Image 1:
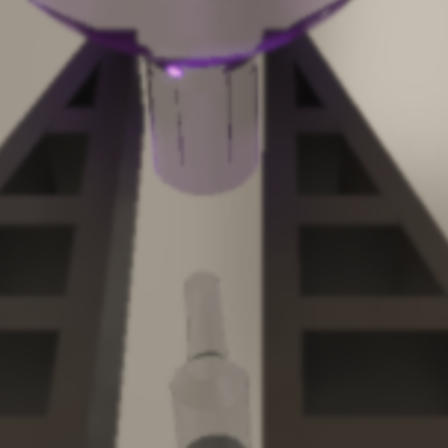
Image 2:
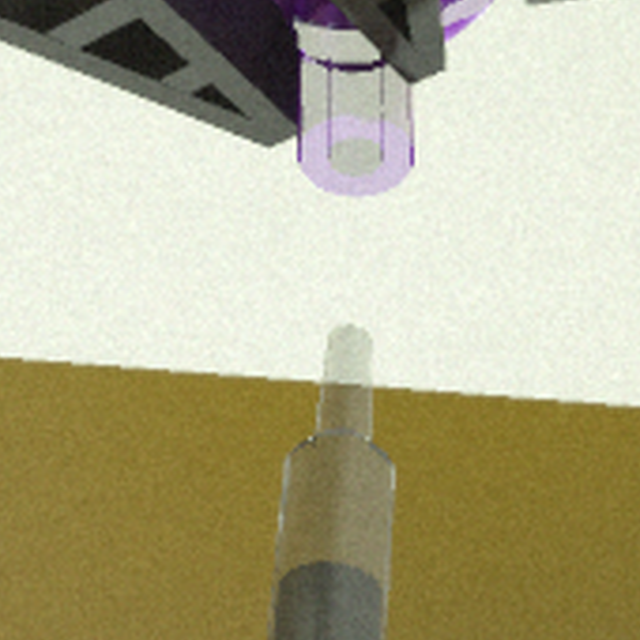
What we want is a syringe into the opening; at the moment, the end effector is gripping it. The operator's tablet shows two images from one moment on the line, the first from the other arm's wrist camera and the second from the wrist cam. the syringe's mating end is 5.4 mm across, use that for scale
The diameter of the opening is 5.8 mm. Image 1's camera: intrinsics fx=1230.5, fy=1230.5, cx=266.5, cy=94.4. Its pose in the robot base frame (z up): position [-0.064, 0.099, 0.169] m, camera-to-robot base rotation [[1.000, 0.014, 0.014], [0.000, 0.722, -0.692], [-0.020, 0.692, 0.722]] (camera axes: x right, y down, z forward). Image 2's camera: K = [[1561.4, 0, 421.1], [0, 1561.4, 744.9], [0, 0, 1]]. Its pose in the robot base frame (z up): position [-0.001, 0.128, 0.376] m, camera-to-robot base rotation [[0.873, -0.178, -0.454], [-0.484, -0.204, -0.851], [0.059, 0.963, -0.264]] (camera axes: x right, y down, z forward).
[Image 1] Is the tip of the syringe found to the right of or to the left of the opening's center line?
left
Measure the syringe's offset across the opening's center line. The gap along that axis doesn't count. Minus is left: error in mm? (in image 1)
-1 mm
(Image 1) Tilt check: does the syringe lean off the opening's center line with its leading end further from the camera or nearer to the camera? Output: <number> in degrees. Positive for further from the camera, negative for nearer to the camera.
10.8
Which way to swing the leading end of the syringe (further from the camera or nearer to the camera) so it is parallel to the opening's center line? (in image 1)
nearer
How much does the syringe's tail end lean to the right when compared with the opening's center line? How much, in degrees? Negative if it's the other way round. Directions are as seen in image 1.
1.1
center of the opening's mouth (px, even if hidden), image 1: (206, 157)
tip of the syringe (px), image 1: (202, 282)
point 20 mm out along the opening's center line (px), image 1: (211, 274)
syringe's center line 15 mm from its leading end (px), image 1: (208, 372)
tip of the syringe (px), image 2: (350, 340)
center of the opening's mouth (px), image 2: (356, 157)
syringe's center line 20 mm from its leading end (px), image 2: (337, 498)
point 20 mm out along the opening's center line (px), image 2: (359, 320)
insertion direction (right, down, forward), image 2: [-0.03, -0.93, 0.35]
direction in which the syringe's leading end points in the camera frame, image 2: [0.03, -0.86, 0.51]
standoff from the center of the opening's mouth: 22 mm
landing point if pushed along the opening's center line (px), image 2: (347, 163)
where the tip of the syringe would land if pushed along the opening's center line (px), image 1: (195, 156)
